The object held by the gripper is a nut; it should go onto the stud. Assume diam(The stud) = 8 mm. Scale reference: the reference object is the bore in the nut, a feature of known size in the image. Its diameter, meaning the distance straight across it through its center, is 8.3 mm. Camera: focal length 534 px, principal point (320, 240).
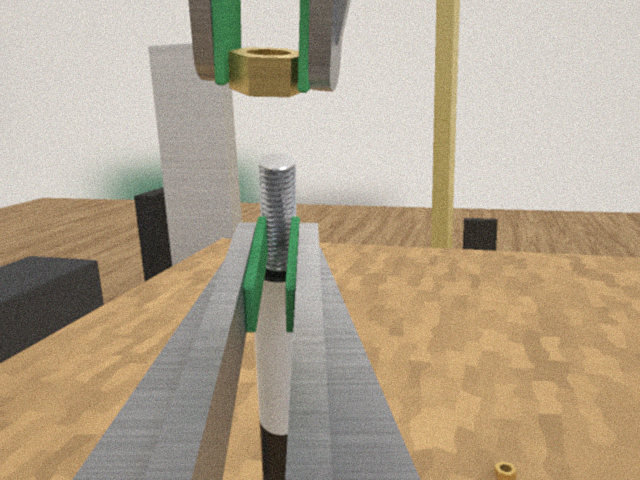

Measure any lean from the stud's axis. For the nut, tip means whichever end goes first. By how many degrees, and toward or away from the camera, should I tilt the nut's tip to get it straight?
6 degrees, away from the camera.

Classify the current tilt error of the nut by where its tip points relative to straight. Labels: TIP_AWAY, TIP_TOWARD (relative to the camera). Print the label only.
TIP_TOWARD

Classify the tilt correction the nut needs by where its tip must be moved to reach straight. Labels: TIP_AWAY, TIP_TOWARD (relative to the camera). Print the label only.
TIP_AWAY

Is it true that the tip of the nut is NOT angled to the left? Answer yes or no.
no

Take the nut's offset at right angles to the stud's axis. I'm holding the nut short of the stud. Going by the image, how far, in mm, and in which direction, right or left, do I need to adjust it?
1.3 mm, right

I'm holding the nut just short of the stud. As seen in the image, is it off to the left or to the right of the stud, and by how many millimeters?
To the left, 1.3 mm

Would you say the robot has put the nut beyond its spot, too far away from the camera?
No
